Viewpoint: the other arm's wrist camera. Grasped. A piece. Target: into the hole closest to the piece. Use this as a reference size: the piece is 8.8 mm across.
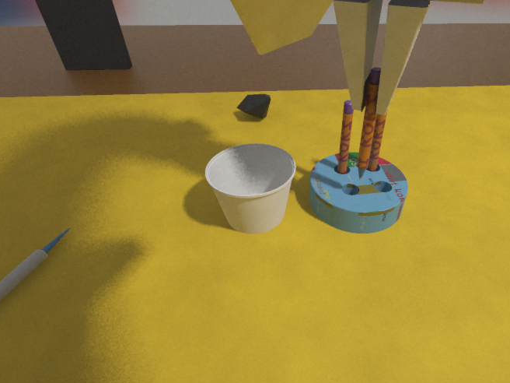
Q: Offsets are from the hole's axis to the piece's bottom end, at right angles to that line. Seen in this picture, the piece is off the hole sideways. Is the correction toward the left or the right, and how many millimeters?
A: Toward the left, 7 mm
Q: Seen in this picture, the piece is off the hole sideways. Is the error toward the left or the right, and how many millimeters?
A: Toward the right, 7 mm
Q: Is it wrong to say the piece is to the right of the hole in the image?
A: No
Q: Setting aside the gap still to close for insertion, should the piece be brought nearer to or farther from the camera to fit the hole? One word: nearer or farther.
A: farther
